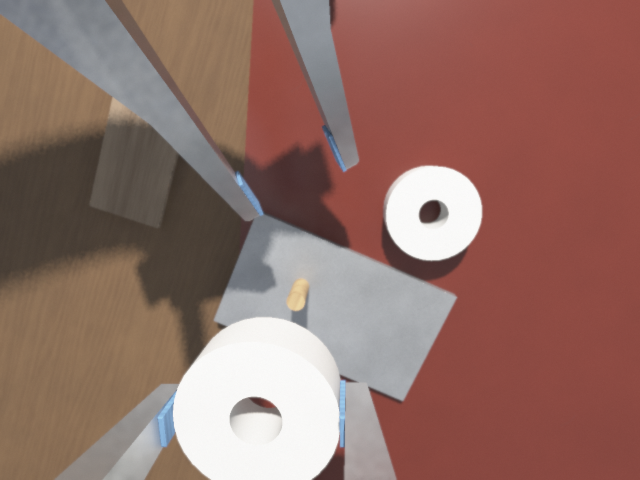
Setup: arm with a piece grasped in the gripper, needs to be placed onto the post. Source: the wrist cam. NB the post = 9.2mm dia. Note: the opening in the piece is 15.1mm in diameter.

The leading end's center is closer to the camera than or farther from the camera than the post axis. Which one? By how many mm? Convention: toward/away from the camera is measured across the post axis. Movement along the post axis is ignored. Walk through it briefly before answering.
Leading end at (267, 386), post at (295, 301)
Gap along the axis ≈ 78.9 mm
Pushed straight on, it lands at (295, 305)
Its miss has a component of 3.1 px farther from the camera
Scale that way ≈ 1.9 px/mm
Offset = 3.1 / 1.9 = 1.6 mm
So: Farther, 1.6 mm
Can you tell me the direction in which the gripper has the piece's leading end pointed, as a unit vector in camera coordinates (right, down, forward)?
[0.06, -0.19, 0.98]
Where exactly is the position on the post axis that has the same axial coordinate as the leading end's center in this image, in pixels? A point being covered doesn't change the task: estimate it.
(267, 381)
